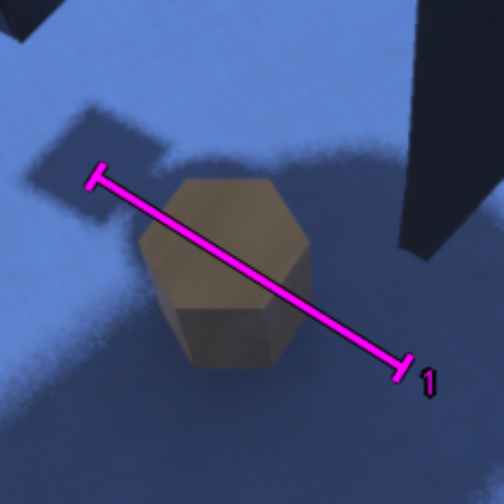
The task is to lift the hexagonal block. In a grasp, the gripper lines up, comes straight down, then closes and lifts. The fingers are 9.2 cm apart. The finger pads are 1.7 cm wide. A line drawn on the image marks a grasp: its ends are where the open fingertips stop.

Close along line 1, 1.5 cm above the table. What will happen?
It's held firmly, and lifts cleanly.
